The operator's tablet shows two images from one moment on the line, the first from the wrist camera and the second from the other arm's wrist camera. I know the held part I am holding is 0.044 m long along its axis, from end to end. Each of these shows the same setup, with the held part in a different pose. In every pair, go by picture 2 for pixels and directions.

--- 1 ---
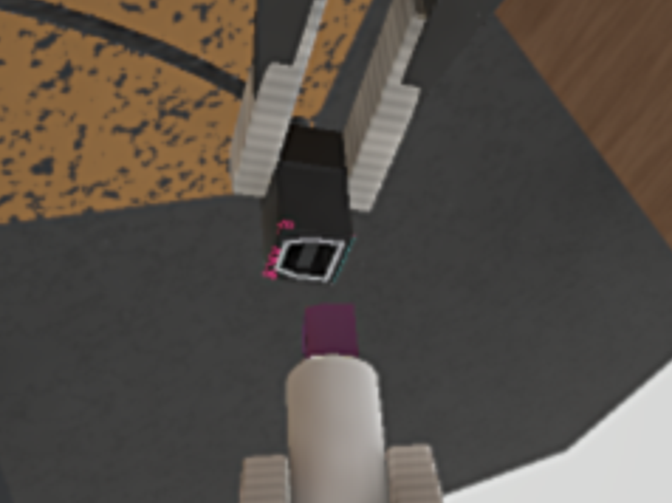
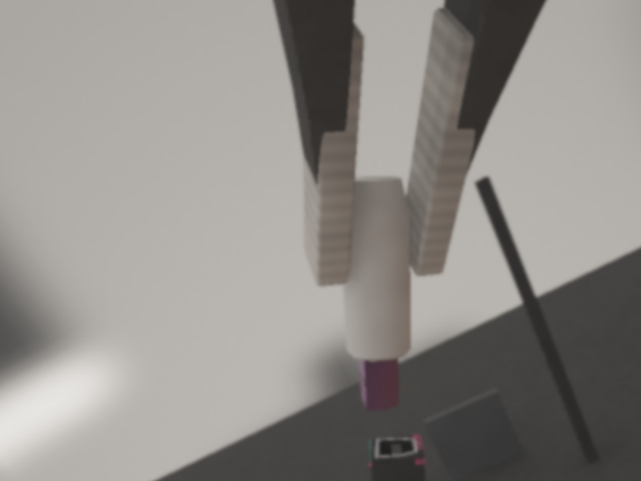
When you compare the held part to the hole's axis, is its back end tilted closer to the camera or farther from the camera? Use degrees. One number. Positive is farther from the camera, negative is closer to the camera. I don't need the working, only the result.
-6.5

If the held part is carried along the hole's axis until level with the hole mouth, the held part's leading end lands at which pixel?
(383, 445)

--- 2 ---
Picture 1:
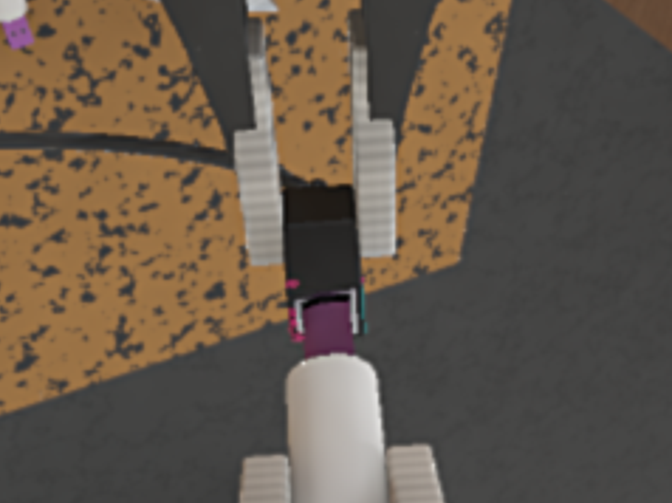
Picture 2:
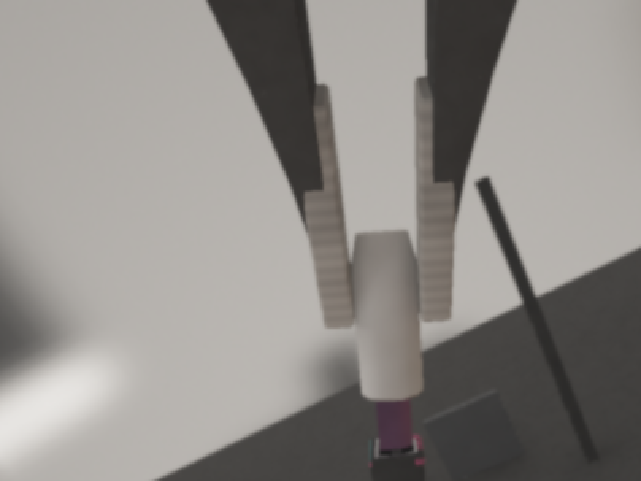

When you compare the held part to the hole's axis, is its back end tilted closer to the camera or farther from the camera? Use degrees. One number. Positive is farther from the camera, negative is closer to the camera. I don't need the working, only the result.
0.0

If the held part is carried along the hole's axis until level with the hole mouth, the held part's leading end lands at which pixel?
(396, 446)
